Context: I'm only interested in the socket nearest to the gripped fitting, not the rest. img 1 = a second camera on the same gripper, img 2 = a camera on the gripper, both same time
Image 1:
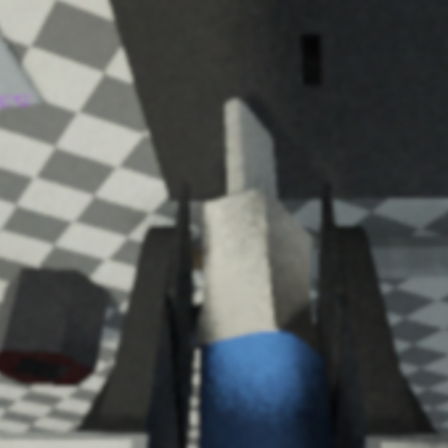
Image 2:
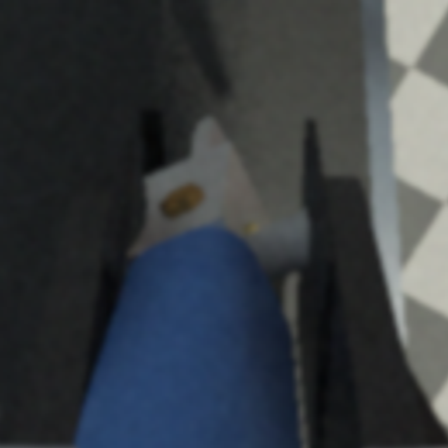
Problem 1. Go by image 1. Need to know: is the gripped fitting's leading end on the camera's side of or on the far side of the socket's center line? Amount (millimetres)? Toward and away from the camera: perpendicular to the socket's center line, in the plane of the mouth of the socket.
far side, 3 mm
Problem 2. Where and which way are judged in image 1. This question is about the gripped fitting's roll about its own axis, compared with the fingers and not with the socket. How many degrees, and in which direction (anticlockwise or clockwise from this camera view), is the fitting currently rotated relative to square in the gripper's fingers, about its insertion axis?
26°, anticlockwise
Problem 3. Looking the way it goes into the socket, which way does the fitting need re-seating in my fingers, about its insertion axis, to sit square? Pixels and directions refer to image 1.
Clockwise
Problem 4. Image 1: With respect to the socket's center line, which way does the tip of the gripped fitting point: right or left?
left
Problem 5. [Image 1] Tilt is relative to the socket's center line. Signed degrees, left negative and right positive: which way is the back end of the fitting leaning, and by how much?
+5°
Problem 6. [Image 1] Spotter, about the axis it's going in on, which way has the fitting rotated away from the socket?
Counterclockwise
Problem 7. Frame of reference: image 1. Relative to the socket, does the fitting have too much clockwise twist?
No.
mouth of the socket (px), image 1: (310, 62)
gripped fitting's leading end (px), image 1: (249, 121)
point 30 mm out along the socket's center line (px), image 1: (317, 275)
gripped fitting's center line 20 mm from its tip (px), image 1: (257, 265)
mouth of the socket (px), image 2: (153, 156)
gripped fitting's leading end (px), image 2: (225, 160)
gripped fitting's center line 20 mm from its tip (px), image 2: (215, 249)
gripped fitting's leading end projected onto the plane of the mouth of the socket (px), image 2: (222, 133)
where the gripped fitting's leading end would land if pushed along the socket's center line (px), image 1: (251, 73)
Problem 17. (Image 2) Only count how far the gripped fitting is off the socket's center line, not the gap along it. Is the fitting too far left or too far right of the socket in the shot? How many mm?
Right, 8 mm
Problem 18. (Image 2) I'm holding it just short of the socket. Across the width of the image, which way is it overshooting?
To the right.
